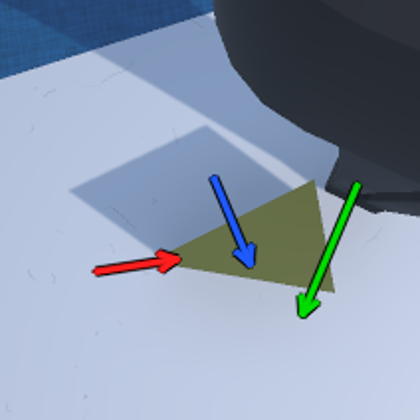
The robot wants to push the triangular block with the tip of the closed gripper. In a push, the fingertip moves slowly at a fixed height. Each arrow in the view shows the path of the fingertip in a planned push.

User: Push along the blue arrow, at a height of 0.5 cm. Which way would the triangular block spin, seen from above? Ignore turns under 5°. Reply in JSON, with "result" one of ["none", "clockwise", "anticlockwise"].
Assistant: {"result": "anticlockwise"}
